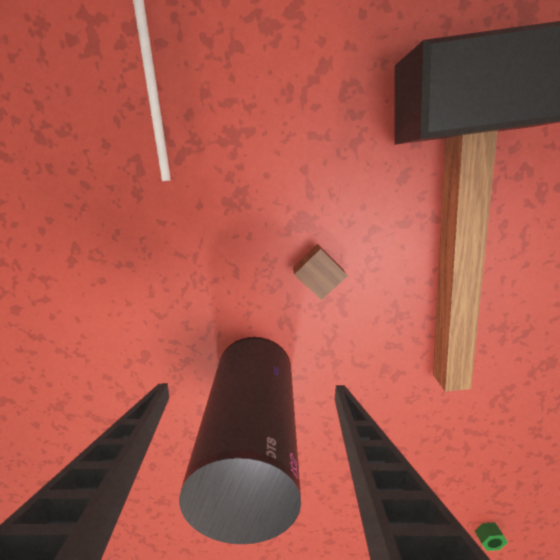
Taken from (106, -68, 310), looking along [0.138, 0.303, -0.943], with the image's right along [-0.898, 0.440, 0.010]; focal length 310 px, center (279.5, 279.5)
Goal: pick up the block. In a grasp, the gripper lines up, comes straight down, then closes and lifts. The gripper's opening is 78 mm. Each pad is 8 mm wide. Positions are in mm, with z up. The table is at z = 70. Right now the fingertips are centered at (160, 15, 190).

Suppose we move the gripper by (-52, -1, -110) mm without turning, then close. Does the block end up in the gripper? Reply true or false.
true
